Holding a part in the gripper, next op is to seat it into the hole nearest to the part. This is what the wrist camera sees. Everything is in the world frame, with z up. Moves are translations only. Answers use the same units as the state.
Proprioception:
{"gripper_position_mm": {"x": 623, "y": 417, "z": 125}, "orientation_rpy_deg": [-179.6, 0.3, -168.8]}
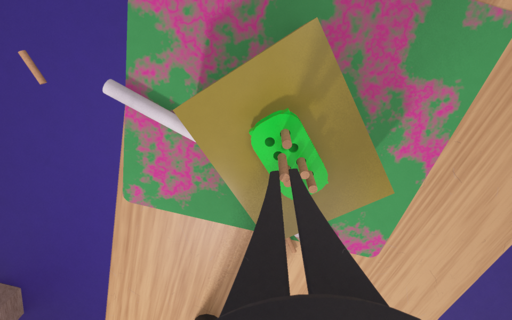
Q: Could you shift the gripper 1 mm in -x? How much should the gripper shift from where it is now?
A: {"x": -1, "y": 0, "z": 0}
